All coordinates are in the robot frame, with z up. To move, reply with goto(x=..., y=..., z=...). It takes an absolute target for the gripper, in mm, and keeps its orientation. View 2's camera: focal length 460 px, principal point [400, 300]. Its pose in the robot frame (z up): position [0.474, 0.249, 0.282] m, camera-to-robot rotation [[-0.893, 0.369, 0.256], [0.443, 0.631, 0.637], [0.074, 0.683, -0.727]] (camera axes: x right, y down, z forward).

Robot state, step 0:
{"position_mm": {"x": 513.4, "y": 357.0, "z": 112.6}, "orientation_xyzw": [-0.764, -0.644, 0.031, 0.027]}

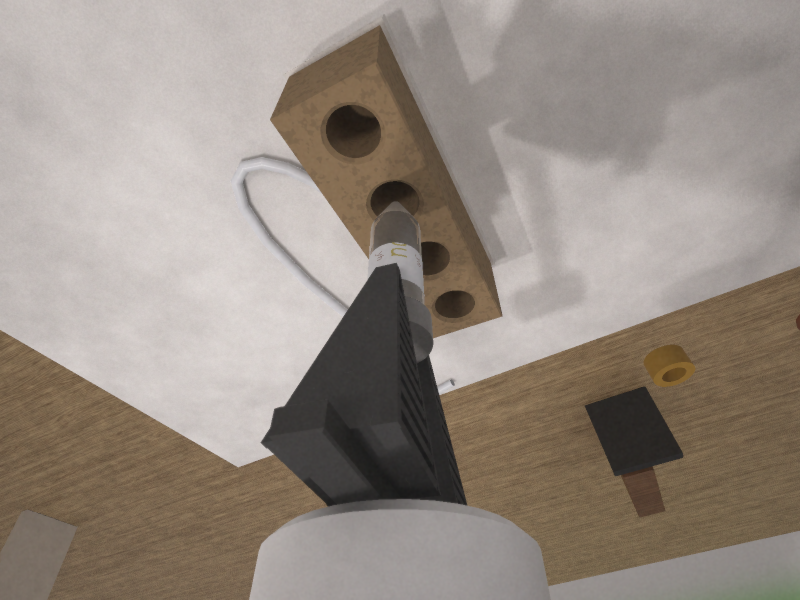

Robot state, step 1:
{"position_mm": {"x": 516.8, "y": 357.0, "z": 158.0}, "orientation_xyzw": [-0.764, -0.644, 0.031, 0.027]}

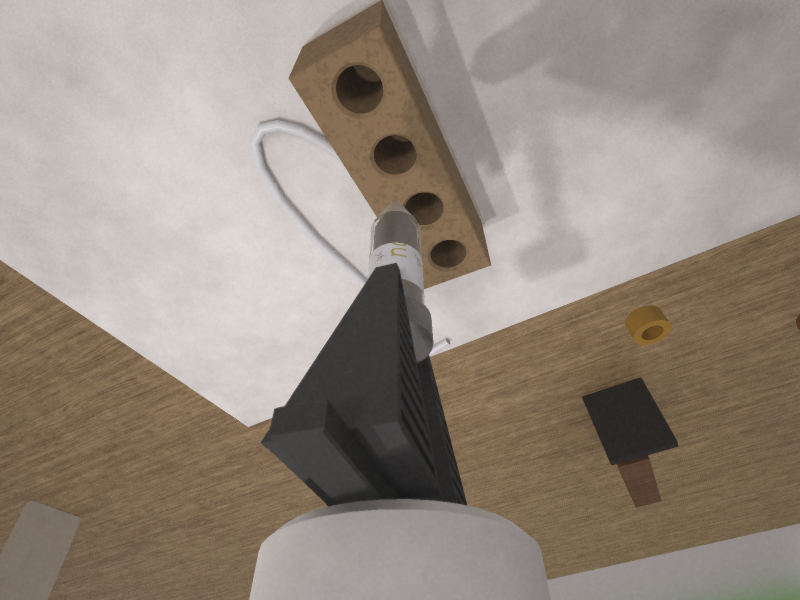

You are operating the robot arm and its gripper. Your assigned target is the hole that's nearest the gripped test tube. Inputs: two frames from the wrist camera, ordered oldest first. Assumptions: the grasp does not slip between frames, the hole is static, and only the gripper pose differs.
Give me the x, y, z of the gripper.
{"x": 516.8, "y": 357.0, "z": 158.0}
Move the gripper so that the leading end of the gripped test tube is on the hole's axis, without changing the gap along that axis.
goto(x=517.2, y=357.2, z=158.0)
